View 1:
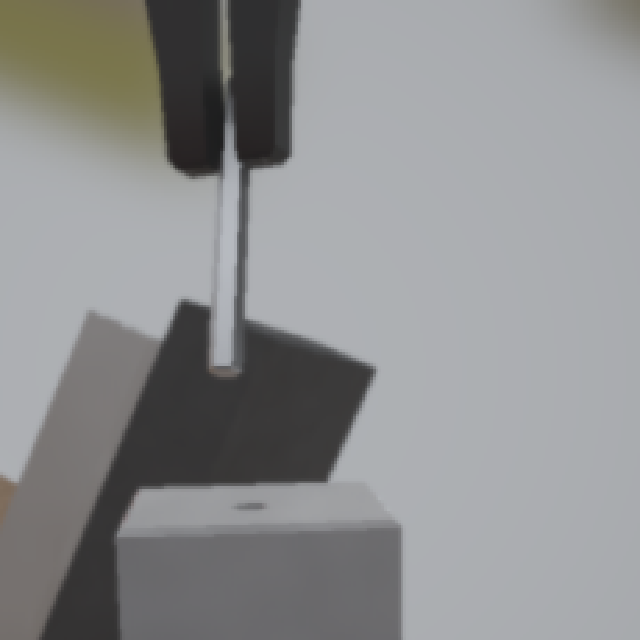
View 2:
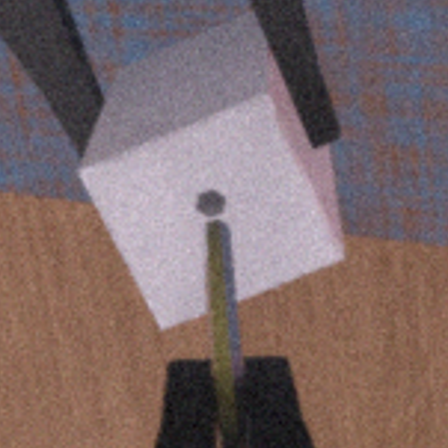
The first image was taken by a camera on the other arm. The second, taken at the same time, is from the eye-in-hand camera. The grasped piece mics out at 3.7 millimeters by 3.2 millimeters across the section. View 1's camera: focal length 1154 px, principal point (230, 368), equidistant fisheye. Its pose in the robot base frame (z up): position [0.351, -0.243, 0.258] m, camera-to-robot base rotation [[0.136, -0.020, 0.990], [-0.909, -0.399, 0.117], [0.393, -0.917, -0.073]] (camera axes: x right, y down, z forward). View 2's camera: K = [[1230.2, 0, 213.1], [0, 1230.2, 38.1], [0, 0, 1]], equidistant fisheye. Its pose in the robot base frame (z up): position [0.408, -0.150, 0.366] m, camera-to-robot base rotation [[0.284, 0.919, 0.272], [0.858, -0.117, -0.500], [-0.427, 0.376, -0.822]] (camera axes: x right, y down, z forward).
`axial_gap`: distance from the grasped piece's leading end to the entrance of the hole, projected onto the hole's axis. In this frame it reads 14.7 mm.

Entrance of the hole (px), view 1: (250, 506)
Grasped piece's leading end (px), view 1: (225, 372)
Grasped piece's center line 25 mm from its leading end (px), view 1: (234, 164)
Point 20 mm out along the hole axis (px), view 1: (244, 322)
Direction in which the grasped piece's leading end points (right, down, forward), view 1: [-0.04, 0.95, -0.32]
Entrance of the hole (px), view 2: (210, 203)
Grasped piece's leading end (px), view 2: (215, 228)
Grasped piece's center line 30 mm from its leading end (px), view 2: (230, 421)
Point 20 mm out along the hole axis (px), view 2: (204, 266)
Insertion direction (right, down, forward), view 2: [0.04, -0.26, 0.97]
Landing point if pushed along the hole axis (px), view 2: (219, 184)
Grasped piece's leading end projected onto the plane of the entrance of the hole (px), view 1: (229, 510)
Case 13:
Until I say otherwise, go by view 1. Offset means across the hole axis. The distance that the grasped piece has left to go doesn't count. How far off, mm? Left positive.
2 mm
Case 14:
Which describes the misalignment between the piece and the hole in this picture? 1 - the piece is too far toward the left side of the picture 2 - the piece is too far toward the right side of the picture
1
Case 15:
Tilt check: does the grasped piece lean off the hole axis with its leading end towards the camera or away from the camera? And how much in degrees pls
Towards, 22 deg
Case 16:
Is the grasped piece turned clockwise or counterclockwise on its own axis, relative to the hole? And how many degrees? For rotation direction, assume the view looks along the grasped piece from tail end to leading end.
Can't tell exactly from this view: somewhere between 15 deg clockwise and 13 deg counterclockwise. I'd look again from closer, or from another side.
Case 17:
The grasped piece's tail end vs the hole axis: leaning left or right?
Right
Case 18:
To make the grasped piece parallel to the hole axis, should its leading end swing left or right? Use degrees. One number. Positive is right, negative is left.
4
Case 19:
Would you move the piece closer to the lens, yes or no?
No
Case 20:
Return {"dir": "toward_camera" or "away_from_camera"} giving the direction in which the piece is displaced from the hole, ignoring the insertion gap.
{"dir": "toward_camera"}
